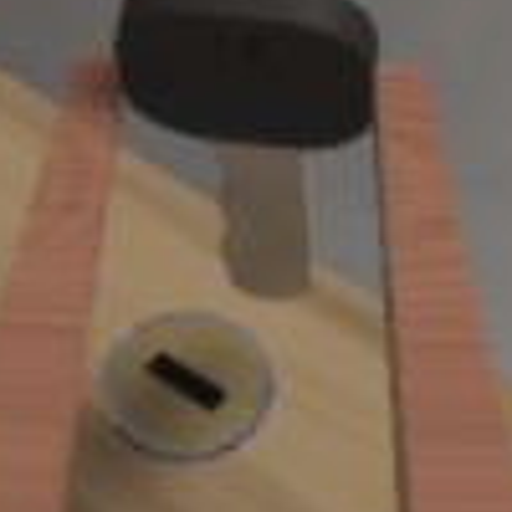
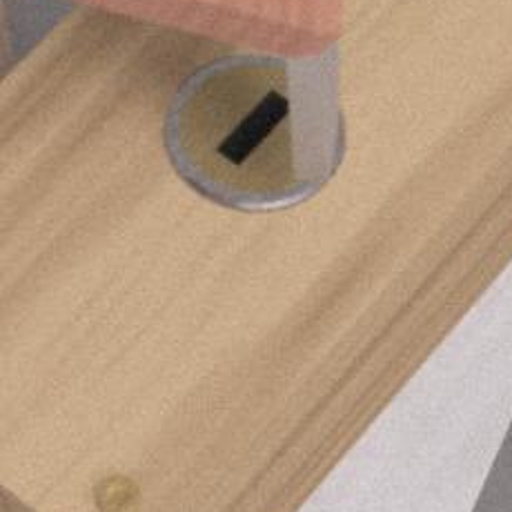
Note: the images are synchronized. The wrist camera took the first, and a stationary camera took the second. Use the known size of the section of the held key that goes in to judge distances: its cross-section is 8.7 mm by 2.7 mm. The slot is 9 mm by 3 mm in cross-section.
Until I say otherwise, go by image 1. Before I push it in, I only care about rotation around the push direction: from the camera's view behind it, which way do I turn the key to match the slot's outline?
Clockwise

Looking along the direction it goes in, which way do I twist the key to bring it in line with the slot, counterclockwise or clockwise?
Twist it 28° clockwise.

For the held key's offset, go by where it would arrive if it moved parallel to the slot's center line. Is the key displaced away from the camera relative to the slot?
Yes

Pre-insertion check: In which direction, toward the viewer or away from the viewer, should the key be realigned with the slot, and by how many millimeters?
Toward the viewer, 4.5 mm

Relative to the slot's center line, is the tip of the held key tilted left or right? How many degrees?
Right, 1 deg

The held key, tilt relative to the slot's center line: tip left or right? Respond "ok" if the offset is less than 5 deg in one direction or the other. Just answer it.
ok

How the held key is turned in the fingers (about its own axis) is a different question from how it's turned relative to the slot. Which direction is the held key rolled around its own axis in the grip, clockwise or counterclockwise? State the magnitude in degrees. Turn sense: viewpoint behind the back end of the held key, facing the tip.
Clockwise, 7 deg

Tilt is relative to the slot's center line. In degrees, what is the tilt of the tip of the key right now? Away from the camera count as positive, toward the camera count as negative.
+5°

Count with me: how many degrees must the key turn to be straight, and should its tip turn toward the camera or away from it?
5 degrees, toward the camera.

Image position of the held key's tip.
[270, 288]

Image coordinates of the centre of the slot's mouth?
[186, 381]

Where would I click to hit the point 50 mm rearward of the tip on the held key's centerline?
[243, 24]

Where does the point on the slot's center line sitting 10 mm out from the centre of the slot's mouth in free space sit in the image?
[179, 337]

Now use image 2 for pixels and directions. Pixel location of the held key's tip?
[318, 155]

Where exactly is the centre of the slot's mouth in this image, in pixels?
[255, 127]

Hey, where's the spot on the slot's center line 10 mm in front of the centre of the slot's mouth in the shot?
[260, 70]

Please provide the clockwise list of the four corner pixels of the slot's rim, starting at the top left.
[272, 89], [296, 105], [238, 167], [214, 150]

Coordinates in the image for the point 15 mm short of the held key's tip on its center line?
[314, 61]

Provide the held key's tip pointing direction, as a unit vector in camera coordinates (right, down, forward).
[0.11, 0.46, 0.88]

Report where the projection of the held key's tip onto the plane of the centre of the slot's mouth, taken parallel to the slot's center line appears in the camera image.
[310, 211]

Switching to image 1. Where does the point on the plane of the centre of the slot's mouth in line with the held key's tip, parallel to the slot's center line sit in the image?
[273, 334]

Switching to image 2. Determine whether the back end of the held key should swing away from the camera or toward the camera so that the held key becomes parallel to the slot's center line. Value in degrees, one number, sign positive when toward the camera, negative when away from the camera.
0

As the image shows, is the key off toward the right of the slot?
Yes

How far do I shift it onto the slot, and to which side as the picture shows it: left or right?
6.1 mm to the left
